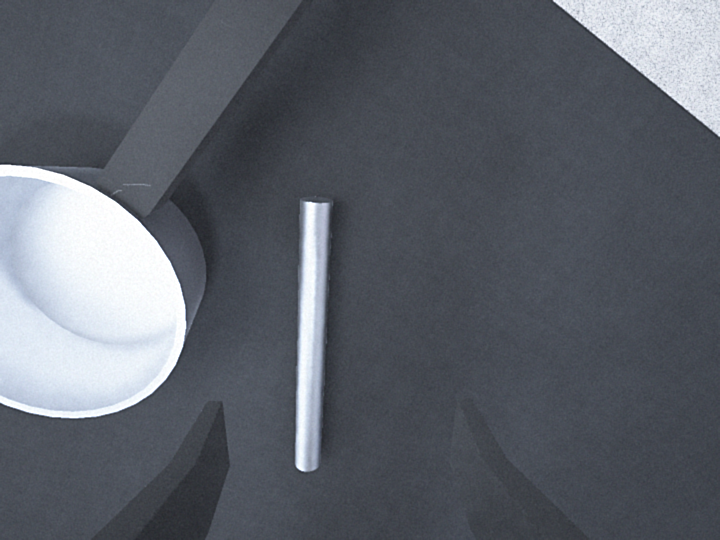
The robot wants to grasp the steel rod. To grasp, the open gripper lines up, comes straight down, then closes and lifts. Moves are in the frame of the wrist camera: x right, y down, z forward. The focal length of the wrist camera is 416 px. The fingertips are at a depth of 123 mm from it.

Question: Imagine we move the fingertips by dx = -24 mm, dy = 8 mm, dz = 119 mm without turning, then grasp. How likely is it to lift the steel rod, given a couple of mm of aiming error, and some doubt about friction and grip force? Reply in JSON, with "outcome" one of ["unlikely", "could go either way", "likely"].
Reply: {"outcome": "likely"}

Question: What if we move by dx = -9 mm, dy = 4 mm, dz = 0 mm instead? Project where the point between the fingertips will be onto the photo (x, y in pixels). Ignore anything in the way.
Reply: (310, 447)

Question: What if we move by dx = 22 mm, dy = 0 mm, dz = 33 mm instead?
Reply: (404, 398)

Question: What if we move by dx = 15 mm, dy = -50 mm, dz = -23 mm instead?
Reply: (397, 263)

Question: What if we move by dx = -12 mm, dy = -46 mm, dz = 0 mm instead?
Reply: (299, 278)
